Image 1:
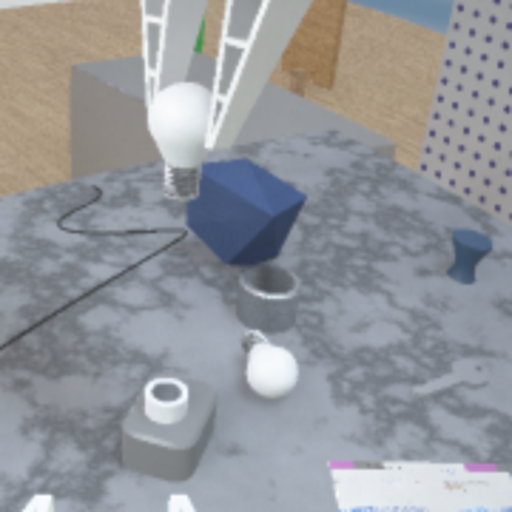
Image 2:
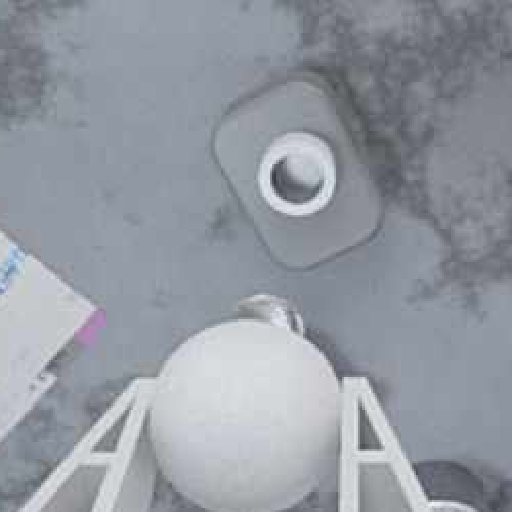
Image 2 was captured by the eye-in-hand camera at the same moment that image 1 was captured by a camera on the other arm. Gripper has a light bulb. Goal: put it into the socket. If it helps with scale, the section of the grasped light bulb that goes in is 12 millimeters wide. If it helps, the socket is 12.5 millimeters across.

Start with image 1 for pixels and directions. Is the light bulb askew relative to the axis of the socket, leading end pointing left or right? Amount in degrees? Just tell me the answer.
0°
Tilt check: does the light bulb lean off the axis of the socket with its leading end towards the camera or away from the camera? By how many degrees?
0°
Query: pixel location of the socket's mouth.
(166, 391)
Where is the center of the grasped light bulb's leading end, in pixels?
(180, 193)
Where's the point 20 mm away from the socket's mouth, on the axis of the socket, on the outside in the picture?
(169, 352)
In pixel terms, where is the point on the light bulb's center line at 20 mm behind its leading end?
(184, 137)
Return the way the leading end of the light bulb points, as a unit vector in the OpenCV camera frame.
[-0.08, 0.73, 0.68]
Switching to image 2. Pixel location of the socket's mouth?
(297, 178)
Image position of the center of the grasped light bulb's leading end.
(265, 330)
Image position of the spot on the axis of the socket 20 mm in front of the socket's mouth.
(291, 203)
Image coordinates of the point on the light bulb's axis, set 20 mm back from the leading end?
(252, 393)
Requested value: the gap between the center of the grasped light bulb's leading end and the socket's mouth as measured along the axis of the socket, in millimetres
86.6
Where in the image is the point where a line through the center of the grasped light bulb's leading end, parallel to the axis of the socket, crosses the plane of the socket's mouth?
(297, 179)
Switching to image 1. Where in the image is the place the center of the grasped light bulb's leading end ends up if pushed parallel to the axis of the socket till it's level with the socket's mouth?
(166, 391)
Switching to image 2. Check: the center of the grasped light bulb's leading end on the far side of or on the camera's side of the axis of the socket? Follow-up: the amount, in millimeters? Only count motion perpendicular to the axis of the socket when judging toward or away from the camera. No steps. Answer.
0.1 mm to the far side
